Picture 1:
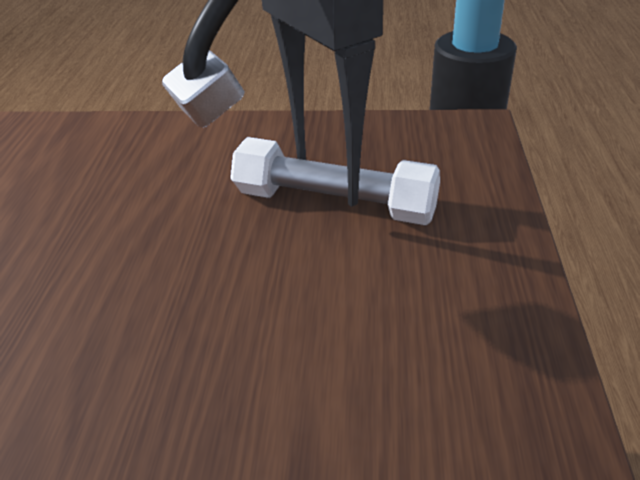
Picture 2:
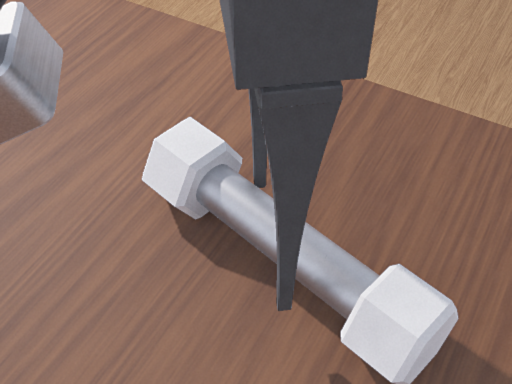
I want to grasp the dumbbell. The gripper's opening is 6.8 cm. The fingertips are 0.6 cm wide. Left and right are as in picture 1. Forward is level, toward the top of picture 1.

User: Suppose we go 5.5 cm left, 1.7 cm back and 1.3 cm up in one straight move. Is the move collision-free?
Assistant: No
